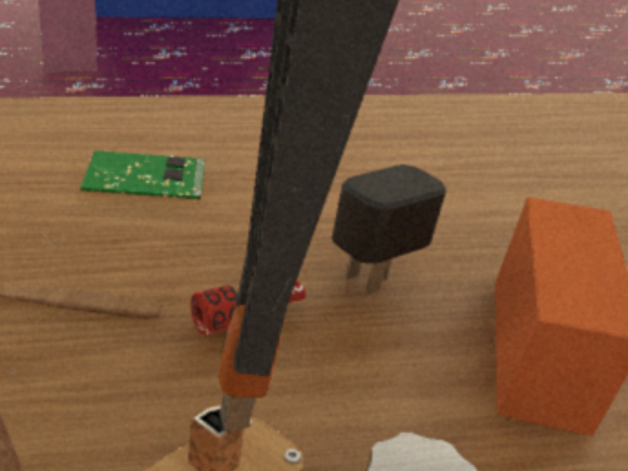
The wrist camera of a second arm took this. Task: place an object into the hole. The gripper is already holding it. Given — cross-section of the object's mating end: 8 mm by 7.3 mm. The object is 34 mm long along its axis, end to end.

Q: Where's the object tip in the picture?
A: (234, 421)
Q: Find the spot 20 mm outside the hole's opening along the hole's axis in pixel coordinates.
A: (223, 365)
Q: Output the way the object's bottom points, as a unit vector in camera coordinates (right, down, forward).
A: [-0.15, 0.83, 0.54]
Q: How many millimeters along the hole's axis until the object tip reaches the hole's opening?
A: 2.2 mm
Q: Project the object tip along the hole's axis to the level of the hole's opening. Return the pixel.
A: (233, 427)
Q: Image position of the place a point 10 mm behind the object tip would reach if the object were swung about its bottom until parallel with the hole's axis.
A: (237, 395)
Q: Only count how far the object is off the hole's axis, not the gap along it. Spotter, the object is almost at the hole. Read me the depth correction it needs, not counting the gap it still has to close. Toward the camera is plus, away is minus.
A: -2.2 mm
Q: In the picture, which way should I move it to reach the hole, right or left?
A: left
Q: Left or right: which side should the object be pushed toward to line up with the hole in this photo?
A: left
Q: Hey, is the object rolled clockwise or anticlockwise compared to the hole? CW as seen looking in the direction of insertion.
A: Clockwise
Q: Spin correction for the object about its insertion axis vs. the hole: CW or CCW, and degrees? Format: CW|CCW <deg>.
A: CCW 38
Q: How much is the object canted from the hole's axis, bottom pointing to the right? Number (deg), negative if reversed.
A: -5
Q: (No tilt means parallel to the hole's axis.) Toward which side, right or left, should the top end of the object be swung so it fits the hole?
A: left
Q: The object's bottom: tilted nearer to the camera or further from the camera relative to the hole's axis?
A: Nearer
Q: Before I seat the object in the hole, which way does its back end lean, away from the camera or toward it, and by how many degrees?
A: Away from the camera, by 8 degrees.
